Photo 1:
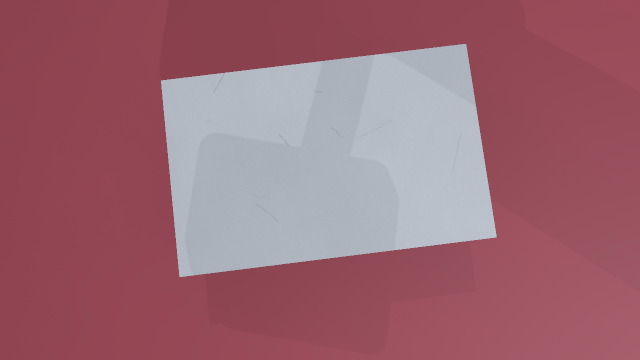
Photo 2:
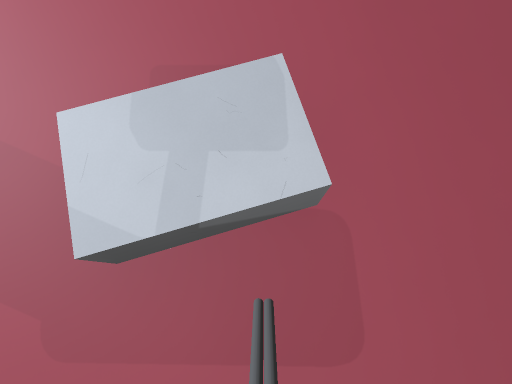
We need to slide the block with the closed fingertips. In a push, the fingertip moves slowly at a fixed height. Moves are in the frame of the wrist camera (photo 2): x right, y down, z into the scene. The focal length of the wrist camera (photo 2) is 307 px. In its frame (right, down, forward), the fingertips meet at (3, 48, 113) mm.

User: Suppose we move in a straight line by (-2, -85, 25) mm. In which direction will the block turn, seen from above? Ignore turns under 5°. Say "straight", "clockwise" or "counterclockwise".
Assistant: counterclockwise
